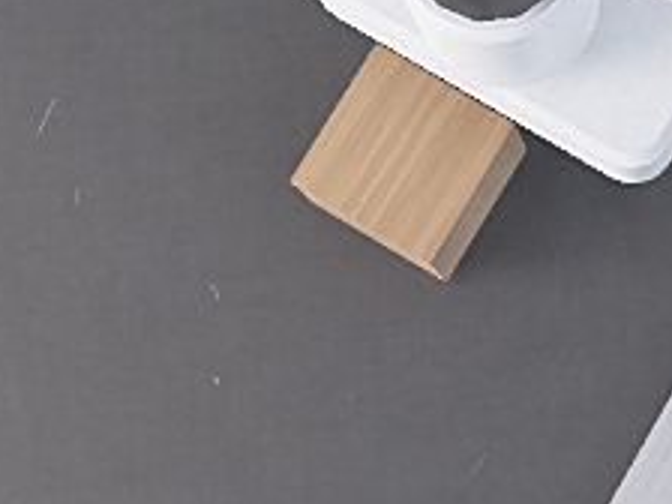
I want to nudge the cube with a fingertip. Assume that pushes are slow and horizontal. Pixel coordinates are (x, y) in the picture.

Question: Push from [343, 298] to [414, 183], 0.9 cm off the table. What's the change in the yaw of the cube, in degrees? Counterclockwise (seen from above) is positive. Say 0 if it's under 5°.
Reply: 0
